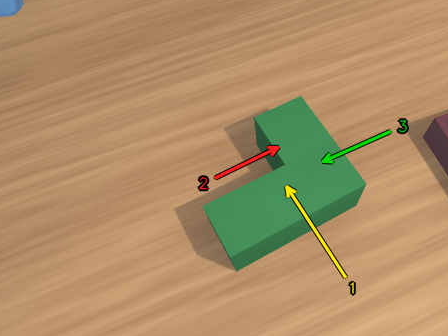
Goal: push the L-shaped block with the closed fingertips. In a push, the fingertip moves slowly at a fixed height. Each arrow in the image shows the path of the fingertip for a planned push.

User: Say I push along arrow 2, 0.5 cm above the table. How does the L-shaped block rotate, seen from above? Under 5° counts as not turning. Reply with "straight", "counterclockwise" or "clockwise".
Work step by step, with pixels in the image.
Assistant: The push goes from (215, 177) to (277, 147).
In the image, it goes mostly right.
The center of mass is at (287, 185). Projected to the push's height, it's at (287, 192).
The push's line passes above the center of mass.
Pushing right, above the center of mass, turns it clockwise.
Answer: clockwise
